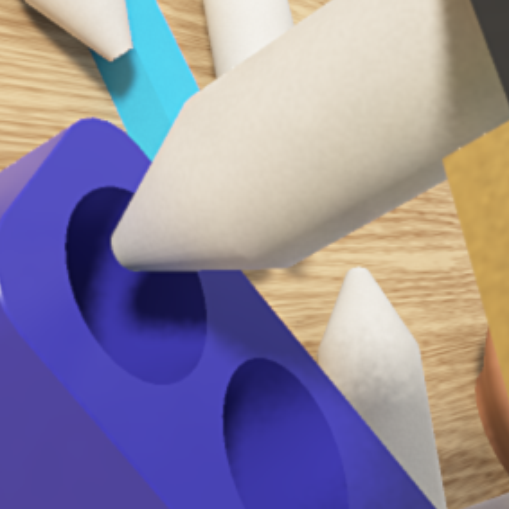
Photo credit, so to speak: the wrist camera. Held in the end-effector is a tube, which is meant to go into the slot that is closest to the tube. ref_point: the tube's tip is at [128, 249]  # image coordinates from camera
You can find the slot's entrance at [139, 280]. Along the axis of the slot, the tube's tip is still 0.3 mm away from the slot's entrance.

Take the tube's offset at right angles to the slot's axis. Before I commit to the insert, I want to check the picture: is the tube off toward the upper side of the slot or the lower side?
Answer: It's off toward the upper side in the picture.

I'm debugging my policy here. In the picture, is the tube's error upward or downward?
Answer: Upward

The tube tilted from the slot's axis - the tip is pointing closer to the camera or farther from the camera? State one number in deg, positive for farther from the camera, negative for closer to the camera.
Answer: 2

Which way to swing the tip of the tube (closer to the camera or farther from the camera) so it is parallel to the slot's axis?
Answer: closer

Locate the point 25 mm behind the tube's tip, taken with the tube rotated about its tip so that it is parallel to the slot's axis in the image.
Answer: [262, 173]

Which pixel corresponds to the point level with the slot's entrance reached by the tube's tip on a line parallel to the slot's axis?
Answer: [126, 250]

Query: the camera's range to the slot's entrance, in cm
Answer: 15.4 cm

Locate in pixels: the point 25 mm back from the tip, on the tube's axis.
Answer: [257, 169]

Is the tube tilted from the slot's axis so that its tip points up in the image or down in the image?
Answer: down

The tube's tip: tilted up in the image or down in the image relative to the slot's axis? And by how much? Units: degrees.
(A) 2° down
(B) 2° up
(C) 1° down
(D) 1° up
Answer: A

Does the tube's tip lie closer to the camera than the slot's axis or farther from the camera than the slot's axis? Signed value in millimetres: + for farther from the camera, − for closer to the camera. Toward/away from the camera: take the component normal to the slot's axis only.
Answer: 0.4

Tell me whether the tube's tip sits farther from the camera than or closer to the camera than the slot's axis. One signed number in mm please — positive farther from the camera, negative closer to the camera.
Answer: 0.4
